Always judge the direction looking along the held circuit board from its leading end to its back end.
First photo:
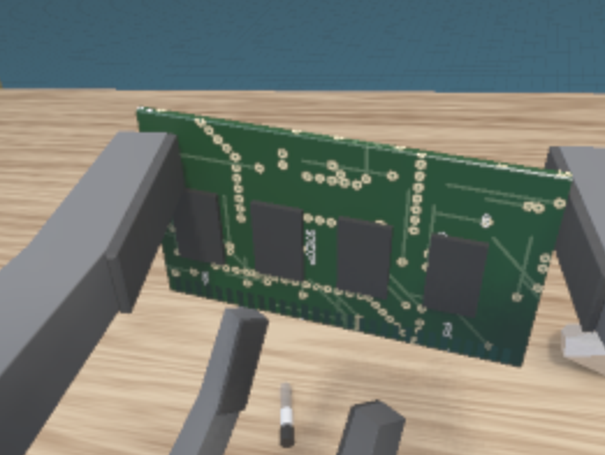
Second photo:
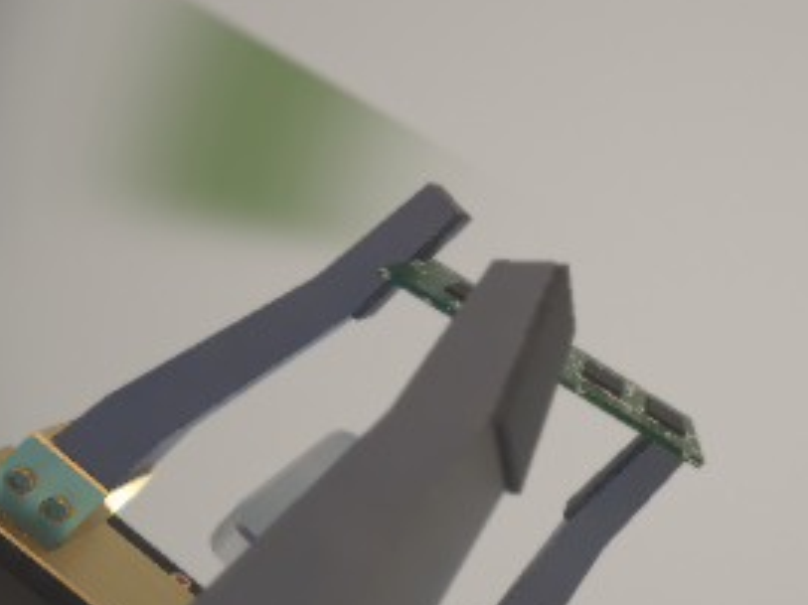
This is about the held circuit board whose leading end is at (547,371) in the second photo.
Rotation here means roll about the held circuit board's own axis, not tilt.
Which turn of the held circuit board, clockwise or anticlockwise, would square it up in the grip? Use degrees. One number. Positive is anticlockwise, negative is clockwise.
-14

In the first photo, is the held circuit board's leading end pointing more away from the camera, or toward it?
away

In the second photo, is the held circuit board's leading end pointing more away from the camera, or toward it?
toward
